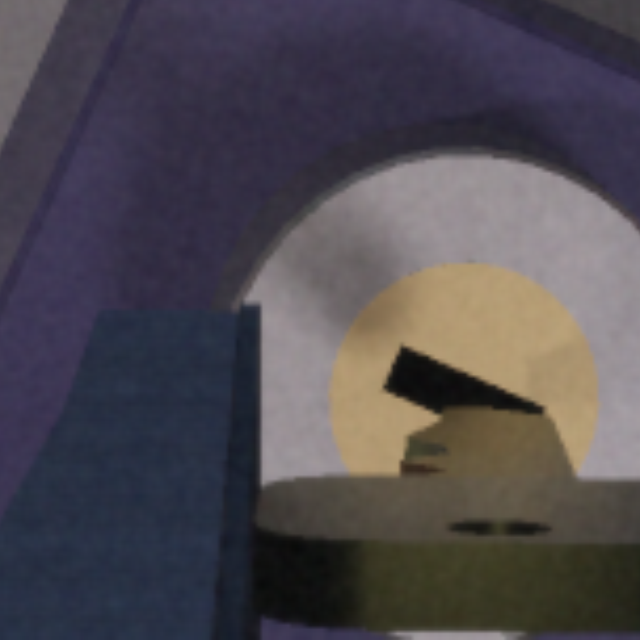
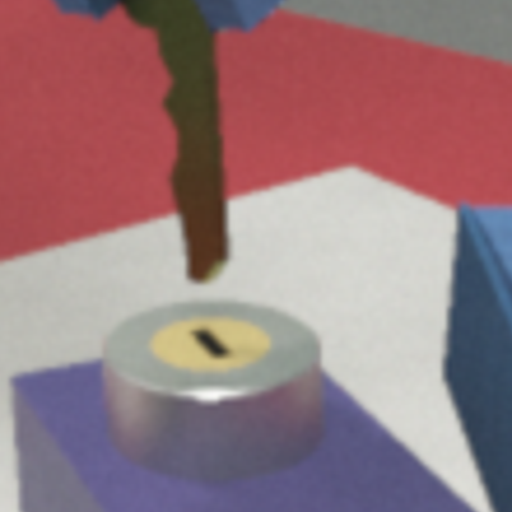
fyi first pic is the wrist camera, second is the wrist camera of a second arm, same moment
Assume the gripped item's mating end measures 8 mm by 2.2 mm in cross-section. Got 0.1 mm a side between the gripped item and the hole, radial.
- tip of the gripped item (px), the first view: (468, 431)
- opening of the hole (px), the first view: (464, 398)
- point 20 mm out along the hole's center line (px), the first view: (517, 483)
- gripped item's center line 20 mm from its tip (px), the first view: (480, 485)
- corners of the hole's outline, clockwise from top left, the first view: (401, 344), (547, 408), (527, 453), (381, 389)
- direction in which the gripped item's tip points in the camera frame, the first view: [0.02, 0.15, 0.99]
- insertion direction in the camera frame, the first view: [-0.08, 0.06, 0.99]
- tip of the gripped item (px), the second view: (201, 281)
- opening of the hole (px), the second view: (210, 343)
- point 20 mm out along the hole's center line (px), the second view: (200, 180)
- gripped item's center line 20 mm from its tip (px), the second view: (189, 111)
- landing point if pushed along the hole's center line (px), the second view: (205, 342)
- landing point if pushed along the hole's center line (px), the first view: (450, 401)

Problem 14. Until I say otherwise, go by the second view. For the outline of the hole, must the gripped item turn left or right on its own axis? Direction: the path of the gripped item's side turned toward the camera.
left

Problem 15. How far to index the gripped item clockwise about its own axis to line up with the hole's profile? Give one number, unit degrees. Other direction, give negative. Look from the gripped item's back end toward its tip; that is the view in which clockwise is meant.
23

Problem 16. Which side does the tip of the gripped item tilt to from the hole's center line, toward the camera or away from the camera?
toward

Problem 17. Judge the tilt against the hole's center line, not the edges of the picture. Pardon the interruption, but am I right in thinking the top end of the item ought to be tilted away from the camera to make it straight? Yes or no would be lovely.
No

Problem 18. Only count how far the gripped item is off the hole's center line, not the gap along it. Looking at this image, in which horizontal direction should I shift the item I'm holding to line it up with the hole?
To the right.

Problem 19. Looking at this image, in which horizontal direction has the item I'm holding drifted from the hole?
To the left.

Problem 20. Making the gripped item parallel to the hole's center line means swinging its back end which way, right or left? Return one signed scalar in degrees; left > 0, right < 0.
-1

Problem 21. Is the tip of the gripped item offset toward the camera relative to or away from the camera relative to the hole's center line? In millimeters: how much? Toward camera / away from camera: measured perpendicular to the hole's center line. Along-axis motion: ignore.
0 mm
